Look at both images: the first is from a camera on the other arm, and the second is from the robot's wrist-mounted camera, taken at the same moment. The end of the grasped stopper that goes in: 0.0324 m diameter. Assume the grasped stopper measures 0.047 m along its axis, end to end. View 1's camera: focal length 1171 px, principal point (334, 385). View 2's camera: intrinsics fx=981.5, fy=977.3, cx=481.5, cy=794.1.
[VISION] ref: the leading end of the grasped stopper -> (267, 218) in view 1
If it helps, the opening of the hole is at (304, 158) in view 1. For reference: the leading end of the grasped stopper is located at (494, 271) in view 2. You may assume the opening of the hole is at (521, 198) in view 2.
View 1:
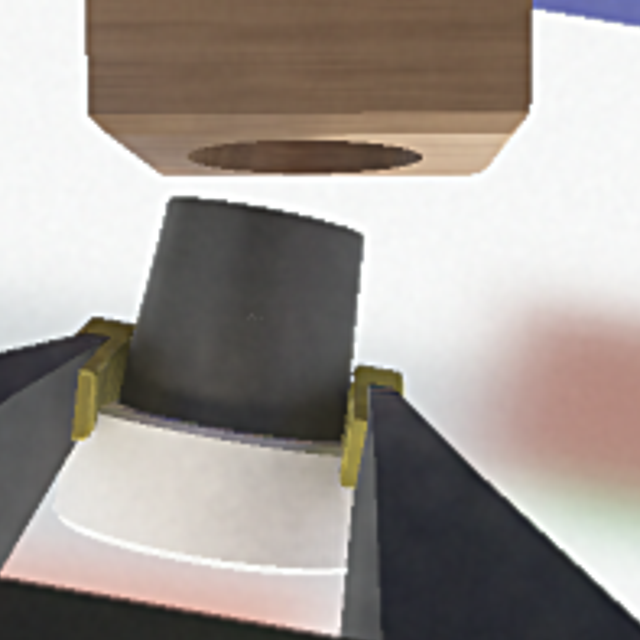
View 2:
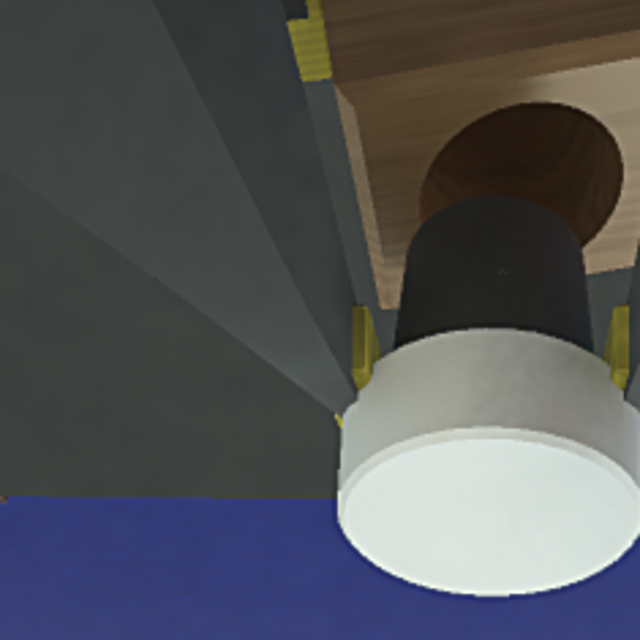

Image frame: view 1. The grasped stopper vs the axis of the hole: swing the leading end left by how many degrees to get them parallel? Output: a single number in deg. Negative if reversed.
10
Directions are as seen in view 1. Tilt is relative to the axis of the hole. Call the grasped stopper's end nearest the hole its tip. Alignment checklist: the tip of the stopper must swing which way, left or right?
left
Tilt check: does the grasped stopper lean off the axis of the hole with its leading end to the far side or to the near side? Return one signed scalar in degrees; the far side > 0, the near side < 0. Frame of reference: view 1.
1
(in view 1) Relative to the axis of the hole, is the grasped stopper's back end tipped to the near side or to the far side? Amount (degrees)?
near side, 1°
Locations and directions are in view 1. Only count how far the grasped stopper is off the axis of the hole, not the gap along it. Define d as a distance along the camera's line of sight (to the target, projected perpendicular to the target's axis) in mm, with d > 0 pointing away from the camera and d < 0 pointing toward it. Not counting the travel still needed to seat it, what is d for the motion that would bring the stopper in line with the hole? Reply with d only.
-6
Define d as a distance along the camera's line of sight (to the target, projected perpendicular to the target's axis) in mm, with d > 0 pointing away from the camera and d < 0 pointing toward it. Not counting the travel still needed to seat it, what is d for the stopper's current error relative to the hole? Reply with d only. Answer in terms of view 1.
6
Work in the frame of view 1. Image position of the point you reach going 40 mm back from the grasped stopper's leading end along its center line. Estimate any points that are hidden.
(218, 491)
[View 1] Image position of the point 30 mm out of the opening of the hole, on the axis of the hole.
(305, 375)
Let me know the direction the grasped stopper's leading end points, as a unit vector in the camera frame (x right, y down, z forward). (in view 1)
[0.18, -0.98, -0.02]
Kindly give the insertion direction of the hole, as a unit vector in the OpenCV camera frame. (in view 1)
[0.00, -1.00, -0.05]
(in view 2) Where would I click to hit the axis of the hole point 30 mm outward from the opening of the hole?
(555, 359)
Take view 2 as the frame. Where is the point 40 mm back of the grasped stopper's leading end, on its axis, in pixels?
(491, 489)
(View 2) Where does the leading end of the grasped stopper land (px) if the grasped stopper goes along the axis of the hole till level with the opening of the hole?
(487, 233)
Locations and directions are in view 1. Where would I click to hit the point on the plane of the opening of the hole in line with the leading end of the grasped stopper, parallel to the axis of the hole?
(266, 164)
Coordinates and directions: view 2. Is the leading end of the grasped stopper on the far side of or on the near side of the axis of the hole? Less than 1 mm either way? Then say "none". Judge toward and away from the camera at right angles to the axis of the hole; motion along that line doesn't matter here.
far side
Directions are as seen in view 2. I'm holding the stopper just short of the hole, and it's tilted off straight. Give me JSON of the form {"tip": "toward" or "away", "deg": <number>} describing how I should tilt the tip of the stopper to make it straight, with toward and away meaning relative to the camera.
{"tip": "toward", "deg": 3}
